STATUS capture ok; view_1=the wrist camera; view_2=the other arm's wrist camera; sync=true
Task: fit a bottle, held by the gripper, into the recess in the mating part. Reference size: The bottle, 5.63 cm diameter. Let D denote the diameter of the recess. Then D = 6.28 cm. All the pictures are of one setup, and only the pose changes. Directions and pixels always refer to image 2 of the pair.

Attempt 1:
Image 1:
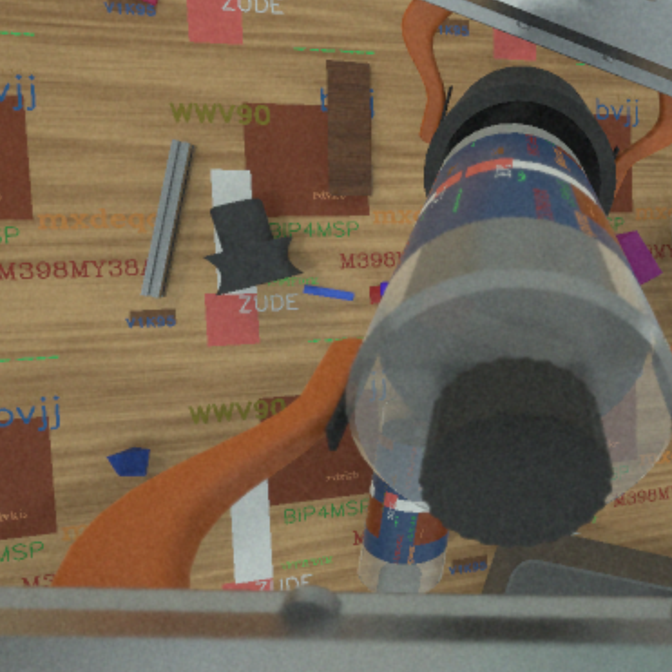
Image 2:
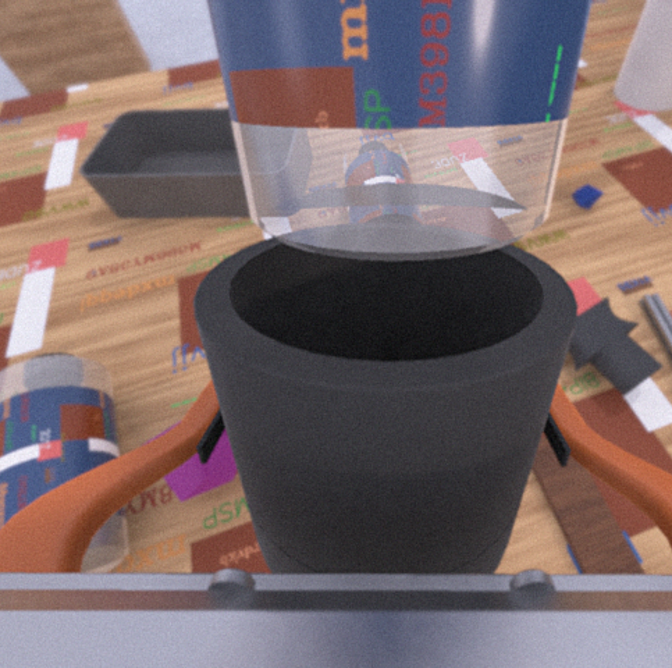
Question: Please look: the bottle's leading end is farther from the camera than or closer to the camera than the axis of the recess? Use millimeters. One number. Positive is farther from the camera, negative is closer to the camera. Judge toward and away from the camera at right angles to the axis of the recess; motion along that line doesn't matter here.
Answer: 3

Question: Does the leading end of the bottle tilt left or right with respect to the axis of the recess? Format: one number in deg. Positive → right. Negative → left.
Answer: 2
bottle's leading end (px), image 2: (398, 210)
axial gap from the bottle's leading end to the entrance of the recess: 12 mm

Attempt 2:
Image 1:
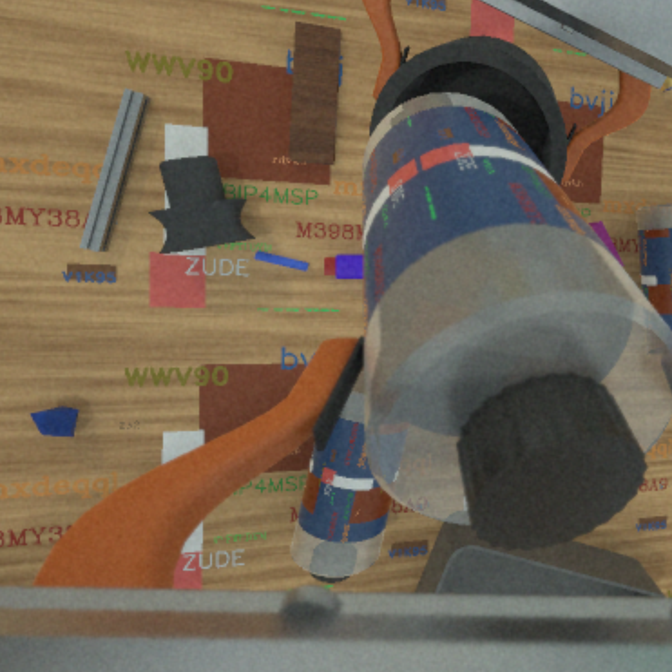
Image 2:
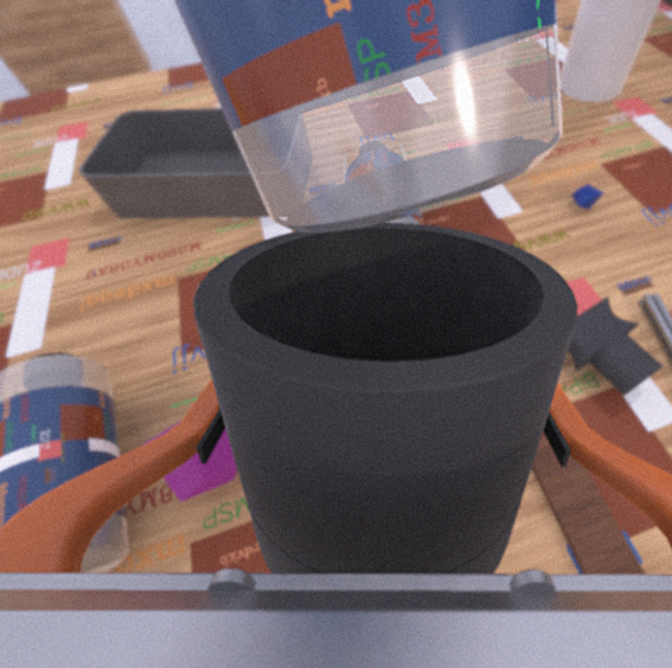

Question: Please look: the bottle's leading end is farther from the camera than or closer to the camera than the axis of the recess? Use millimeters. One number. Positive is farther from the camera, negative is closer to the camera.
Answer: 6

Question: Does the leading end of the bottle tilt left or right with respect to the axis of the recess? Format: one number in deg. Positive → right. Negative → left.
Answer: 17
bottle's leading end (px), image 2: (409, 179)
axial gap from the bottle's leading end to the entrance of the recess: 18 mm

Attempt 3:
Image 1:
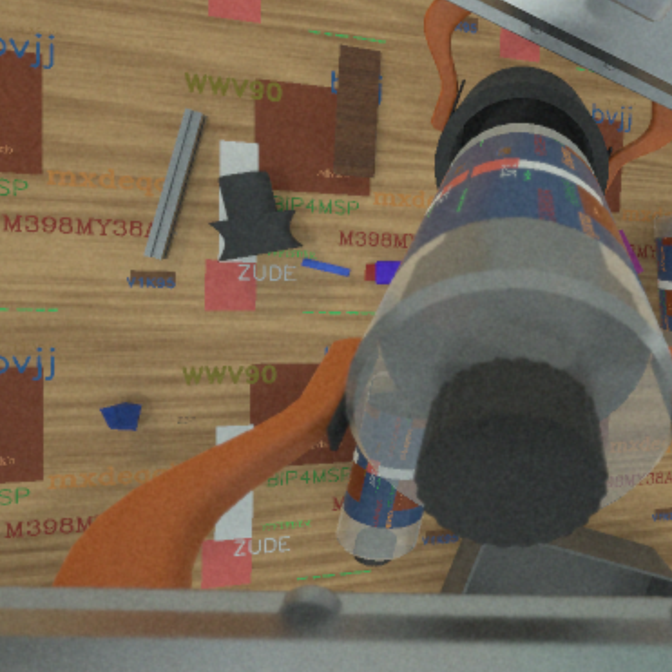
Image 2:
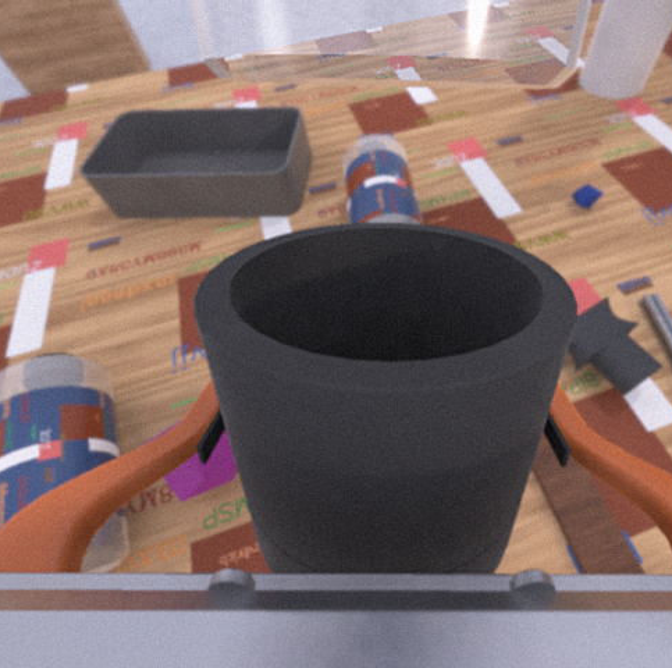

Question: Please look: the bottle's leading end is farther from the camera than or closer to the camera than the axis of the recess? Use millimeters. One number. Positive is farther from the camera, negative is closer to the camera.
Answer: 0

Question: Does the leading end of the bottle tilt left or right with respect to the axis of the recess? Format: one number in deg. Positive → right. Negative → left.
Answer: 0
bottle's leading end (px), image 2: (390, 84)
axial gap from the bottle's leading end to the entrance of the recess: 34 mm

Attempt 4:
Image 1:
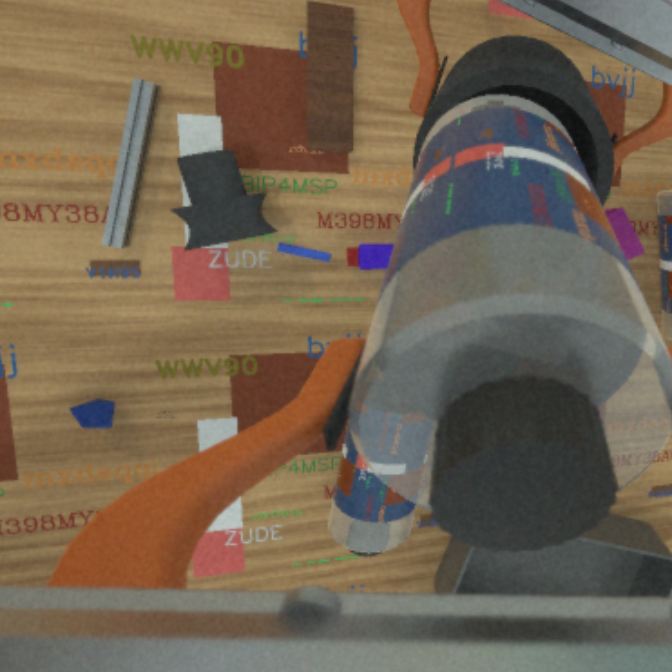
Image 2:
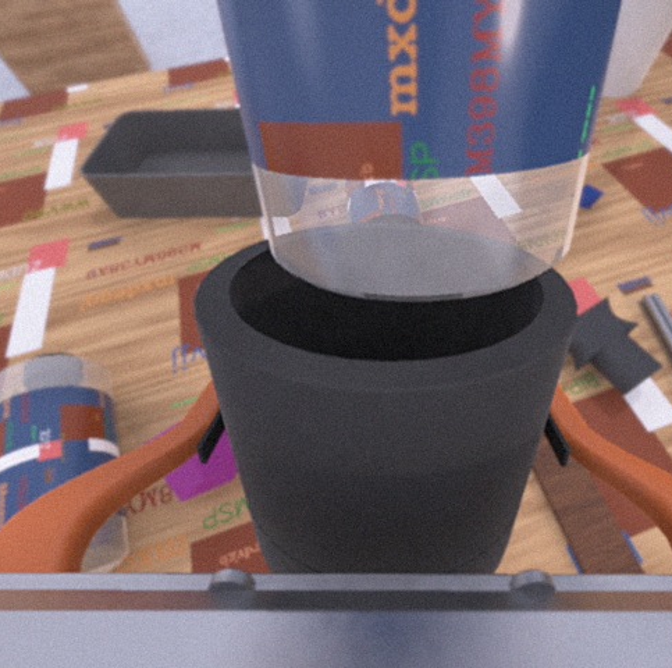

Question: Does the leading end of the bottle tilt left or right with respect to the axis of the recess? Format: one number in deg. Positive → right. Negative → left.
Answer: 3
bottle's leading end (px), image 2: (417, 238)
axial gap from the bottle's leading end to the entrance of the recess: 8 mm

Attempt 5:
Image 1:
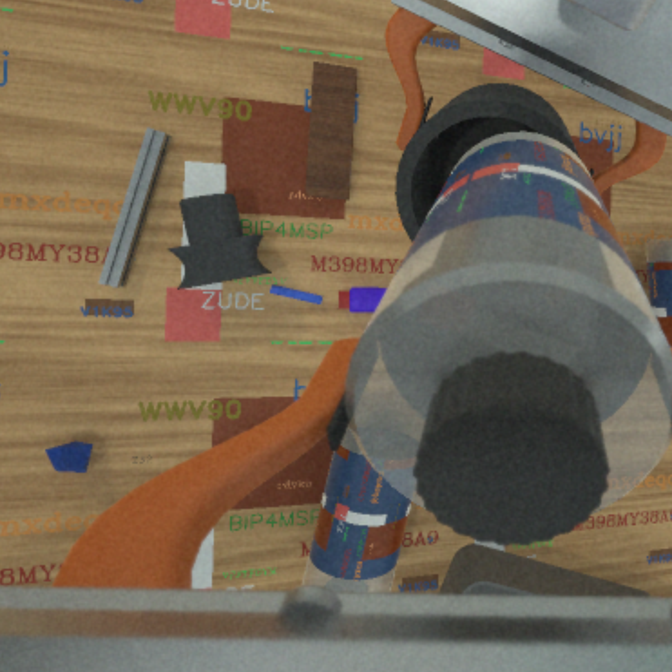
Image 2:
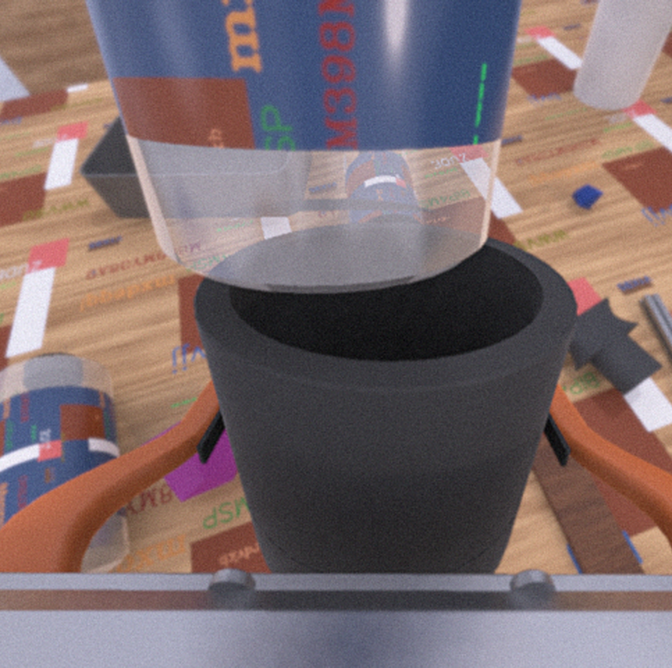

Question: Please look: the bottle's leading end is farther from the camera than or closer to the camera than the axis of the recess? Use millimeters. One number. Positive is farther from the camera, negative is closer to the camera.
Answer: -4

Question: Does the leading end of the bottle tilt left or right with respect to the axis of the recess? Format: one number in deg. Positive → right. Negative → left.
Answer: 0
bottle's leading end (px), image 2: (332, 230)
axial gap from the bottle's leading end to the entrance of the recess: 10 mm

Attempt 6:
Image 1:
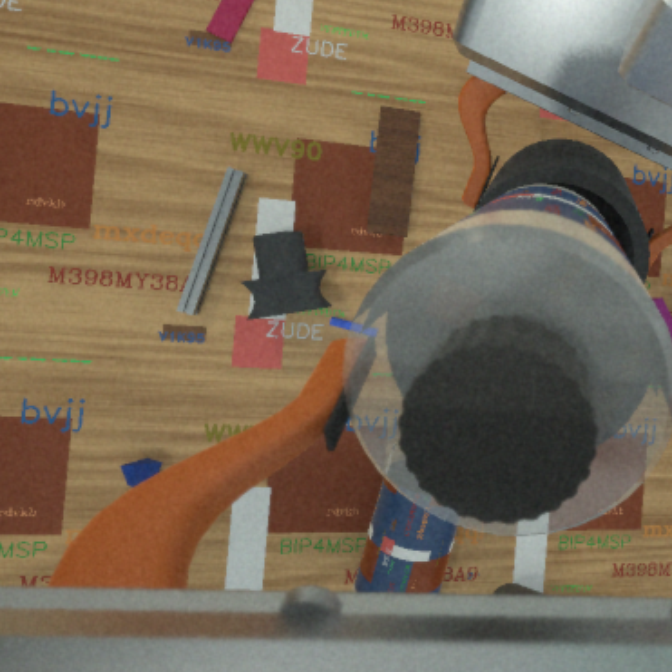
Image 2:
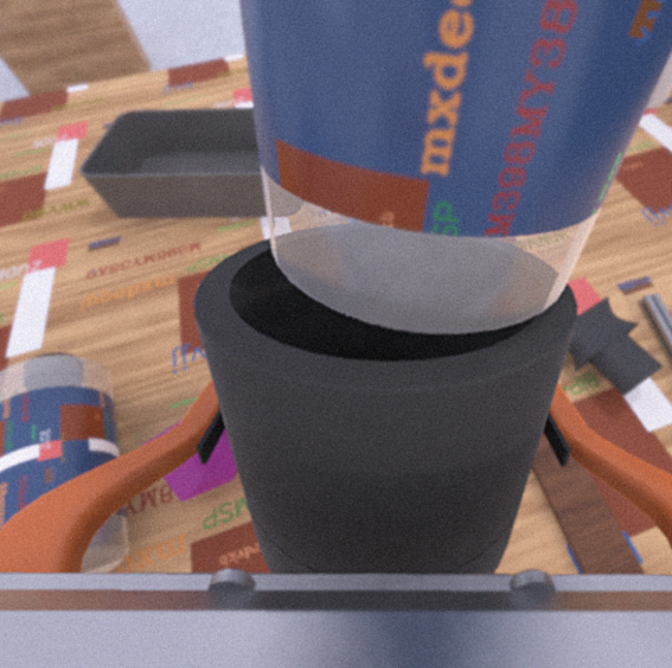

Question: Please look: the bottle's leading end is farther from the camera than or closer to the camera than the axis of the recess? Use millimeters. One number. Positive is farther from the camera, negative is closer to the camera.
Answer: -1

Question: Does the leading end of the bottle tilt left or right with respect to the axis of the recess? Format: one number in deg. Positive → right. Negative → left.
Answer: -4
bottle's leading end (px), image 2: (418, 246)
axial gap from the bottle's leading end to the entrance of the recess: 6 mm
